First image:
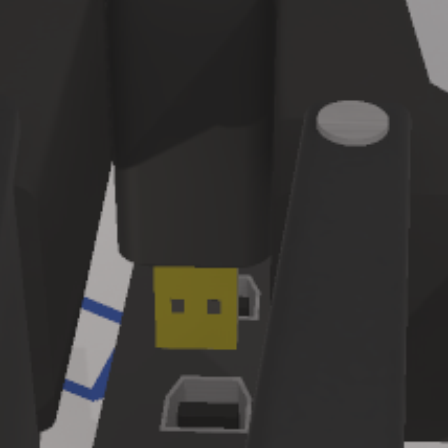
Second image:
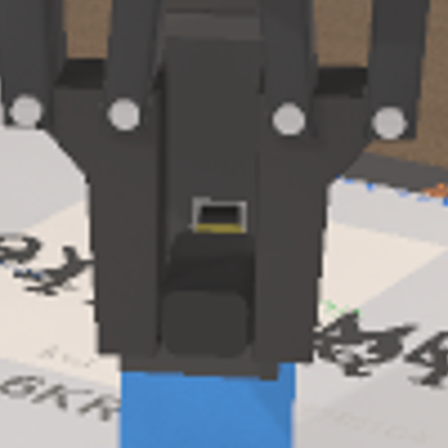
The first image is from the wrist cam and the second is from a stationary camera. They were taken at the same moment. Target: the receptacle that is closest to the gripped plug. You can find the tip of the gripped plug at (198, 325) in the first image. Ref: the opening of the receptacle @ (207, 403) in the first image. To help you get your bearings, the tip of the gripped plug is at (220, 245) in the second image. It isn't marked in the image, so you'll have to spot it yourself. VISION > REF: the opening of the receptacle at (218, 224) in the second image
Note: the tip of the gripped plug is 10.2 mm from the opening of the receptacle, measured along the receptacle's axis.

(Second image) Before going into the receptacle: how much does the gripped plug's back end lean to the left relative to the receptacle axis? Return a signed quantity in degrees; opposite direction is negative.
2
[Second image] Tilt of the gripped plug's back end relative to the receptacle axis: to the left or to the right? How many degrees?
2° left
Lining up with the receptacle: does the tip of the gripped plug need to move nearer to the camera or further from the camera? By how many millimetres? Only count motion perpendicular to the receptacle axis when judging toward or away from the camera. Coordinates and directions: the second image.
0.1 mm nearer
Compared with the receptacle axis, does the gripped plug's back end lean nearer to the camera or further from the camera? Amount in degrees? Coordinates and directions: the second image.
3° nearer
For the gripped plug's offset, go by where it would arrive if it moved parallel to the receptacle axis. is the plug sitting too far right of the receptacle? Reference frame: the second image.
yes
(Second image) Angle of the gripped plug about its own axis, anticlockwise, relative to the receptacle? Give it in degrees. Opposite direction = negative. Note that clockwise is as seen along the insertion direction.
1
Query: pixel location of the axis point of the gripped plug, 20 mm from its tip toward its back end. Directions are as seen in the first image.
(196, 164)
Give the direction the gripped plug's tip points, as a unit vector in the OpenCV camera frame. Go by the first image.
[-0.02, 0.86, 0.50]
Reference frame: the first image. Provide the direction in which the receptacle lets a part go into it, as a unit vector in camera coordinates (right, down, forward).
[0.01, 0.89, 0.46]
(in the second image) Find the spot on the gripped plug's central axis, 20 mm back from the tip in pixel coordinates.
(213, 279)
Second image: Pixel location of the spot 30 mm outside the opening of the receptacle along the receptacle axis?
(212, 285)
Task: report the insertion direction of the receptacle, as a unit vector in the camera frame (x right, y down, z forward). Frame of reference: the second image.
[0.11, -0.22, 0.97]
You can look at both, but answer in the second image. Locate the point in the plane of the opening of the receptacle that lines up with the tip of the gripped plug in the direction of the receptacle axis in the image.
(222, 225)
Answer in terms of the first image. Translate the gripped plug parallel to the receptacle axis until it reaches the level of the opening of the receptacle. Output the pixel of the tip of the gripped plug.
(201, 402)
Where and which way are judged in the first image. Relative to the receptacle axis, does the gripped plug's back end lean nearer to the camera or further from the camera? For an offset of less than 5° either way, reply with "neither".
neither
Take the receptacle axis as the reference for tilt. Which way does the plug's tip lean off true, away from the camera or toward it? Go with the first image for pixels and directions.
Away
